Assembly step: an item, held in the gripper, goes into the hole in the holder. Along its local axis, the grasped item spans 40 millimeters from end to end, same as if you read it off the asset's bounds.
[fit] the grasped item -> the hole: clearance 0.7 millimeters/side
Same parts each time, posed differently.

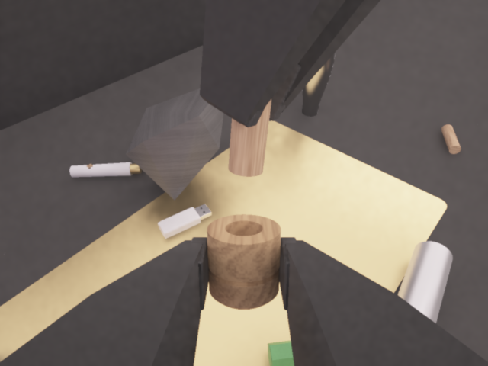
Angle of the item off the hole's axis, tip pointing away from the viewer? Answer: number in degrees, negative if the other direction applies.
8
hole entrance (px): x=243, y=228
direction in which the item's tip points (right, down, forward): [-0.09, 0.90, 0.42]

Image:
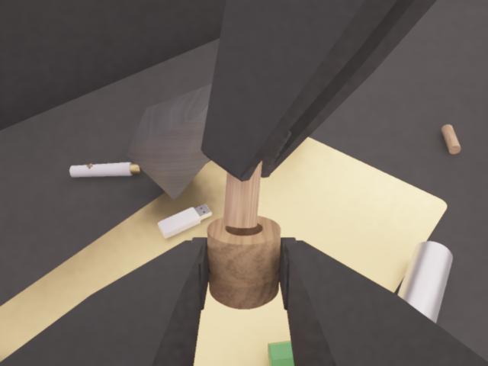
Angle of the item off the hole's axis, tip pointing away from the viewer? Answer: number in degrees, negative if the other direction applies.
-10
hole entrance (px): x=243, y=228
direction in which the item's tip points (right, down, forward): [-0.08, 0.99, 0.11]
